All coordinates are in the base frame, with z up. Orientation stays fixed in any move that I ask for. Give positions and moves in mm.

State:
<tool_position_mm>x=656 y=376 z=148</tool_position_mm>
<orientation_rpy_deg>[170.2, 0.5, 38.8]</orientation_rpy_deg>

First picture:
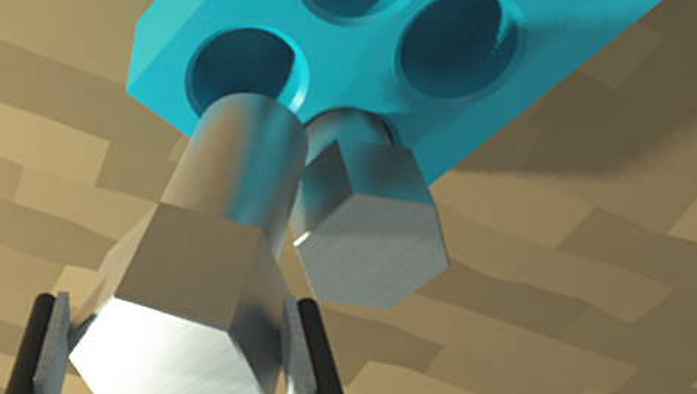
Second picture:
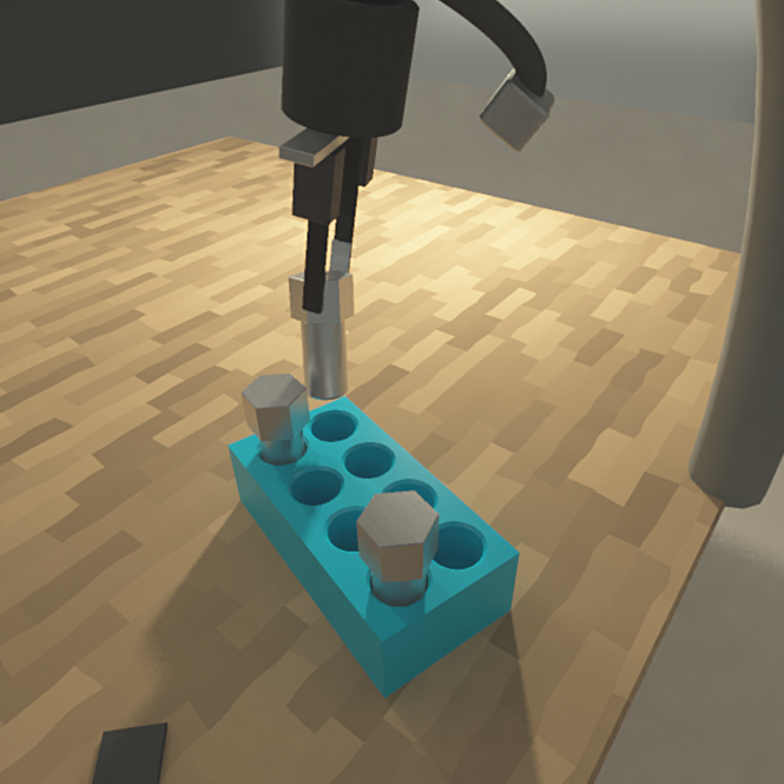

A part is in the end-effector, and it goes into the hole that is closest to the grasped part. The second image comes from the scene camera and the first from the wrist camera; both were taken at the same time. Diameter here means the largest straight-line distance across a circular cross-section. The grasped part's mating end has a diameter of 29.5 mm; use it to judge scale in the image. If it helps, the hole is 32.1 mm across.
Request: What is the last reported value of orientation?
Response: [170.2, 0.5, 38.8]

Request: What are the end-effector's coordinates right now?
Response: x=656 y=376 z=148

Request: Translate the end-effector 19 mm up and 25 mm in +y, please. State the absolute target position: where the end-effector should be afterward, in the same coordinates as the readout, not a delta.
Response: x=656 y=401 z=167

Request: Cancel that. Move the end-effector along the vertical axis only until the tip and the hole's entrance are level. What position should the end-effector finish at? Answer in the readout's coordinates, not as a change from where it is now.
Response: x=656 y=376 z=120
